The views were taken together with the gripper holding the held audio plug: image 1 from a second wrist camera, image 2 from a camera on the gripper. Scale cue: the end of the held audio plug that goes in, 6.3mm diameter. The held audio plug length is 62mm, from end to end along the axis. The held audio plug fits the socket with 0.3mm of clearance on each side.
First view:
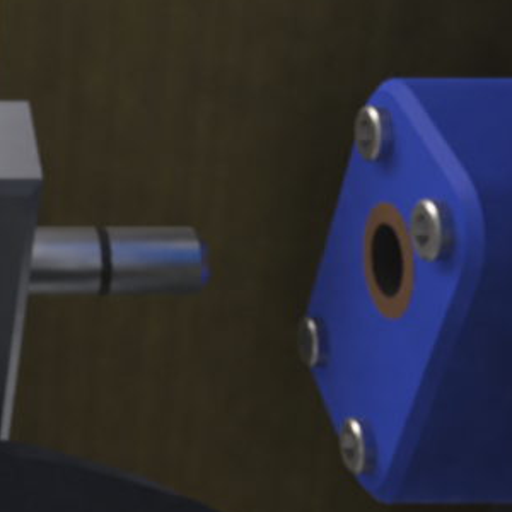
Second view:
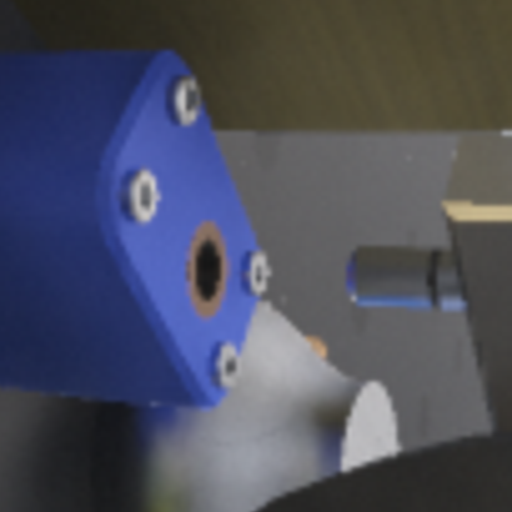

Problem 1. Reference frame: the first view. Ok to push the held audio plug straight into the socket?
Yes. It's lined up and straight, so slide it straight in.

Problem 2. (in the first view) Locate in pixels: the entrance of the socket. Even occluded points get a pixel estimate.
[387, 260]

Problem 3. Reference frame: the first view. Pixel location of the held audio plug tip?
[201, 261]

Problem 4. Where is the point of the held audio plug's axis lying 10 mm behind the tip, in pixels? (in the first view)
[94, 261]

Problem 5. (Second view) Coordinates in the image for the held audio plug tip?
[353, 275]

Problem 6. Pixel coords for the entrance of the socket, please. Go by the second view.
[207, 270]

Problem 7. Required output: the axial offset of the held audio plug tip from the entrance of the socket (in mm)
17.2

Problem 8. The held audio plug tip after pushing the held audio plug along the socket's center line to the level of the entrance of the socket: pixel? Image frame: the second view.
[207, 269]

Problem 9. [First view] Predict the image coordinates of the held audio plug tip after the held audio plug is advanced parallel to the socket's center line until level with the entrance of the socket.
[386, 261]
